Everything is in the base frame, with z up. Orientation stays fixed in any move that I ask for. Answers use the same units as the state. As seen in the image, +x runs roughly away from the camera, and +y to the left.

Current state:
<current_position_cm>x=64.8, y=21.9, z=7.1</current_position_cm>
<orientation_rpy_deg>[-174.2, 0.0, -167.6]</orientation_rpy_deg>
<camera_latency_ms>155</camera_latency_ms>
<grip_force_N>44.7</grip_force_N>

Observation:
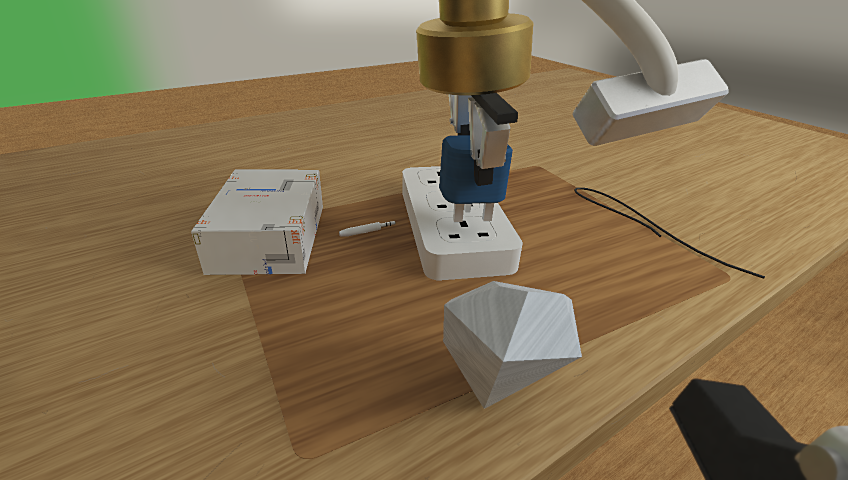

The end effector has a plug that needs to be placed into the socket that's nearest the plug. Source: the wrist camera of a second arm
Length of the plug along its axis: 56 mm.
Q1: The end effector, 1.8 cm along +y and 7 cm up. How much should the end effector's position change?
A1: x=0.0, y=1.8, z=7.0
